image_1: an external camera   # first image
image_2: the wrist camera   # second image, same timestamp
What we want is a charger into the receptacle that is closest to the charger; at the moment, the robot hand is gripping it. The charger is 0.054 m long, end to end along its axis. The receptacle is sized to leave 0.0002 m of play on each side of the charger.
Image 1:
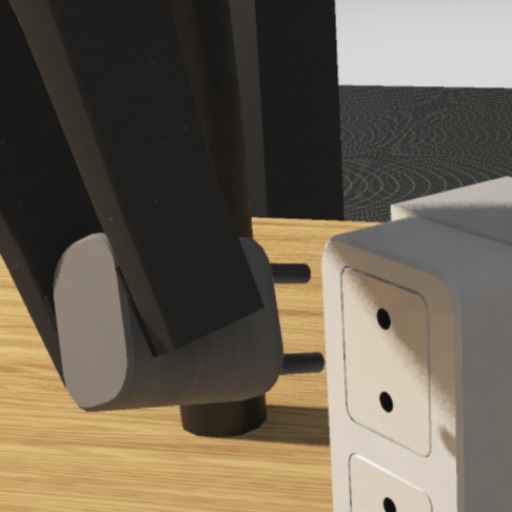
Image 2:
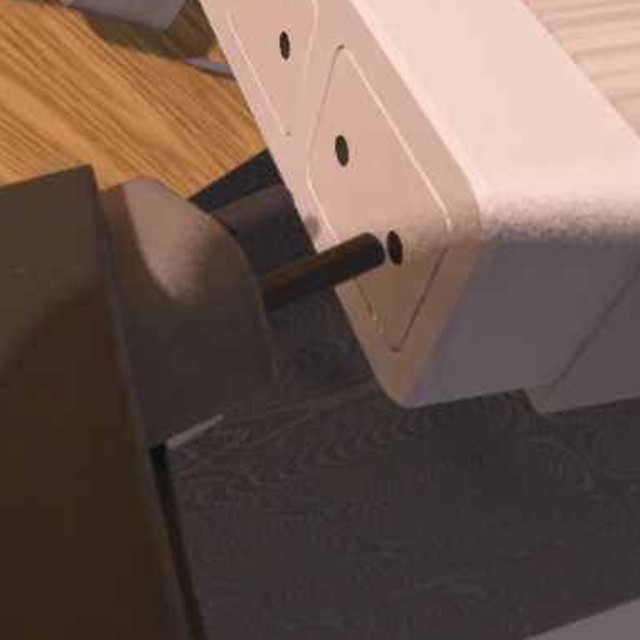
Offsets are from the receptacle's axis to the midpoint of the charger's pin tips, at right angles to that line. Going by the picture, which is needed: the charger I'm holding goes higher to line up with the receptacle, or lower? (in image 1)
lower
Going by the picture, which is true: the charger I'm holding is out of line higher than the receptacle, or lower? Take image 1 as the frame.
higher
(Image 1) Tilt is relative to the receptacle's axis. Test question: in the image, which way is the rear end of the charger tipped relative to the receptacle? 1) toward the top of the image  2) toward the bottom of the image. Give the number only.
1
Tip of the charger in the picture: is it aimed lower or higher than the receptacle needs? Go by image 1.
lower
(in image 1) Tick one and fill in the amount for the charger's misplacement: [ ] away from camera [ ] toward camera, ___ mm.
Away from camera, 3.9 mm
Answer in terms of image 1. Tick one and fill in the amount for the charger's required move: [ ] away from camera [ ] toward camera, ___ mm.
Toward camera, 3.9 mm
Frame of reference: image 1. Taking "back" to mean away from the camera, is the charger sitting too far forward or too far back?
too far back
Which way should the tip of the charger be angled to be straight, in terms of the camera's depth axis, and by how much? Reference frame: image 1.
Toward the camera, 10°
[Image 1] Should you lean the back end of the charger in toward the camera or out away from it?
away
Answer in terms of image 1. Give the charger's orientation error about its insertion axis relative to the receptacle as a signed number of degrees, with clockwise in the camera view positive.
-26°
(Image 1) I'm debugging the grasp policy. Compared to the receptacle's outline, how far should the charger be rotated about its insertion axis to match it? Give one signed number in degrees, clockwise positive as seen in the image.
26°
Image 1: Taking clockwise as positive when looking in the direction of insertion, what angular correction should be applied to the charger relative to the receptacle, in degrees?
26°
